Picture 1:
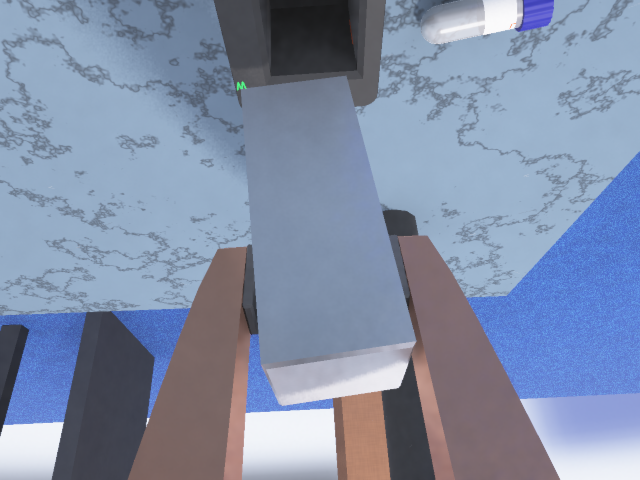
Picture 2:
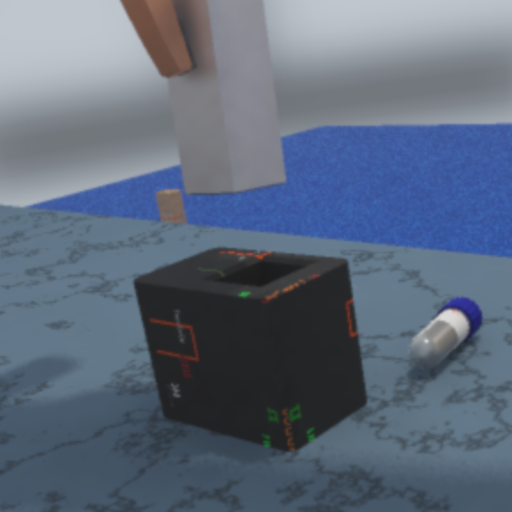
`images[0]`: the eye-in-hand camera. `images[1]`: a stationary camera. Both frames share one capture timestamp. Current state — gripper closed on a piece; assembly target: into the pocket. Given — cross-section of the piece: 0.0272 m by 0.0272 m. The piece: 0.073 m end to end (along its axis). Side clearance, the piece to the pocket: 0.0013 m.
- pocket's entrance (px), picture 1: [311, 39]
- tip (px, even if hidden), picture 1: [297, 120]
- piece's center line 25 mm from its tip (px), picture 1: [309, 189]
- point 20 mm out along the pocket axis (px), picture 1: [314, 83]
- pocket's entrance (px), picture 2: [260, 270]
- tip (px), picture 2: [236, 189]
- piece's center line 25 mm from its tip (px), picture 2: [226, 122]
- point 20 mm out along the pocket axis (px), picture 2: [251, 220]
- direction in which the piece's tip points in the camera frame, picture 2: [0.11, 0.96, 0.25]
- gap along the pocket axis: 33.8 mm
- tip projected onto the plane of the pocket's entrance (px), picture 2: [251, 274]
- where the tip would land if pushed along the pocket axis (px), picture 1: [294, 42]
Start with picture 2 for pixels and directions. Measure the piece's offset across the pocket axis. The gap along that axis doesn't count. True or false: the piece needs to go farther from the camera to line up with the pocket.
True
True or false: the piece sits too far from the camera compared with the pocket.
False
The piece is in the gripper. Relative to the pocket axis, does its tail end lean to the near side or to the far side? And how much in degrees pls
far side, 5°
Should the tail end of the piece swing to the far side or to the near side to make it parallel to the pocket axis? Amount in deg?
near side, 5°
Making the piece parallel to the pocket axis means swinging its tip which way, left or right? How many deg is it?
right, 2°
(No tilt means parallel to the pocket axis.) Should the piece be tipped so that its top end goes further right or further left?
left
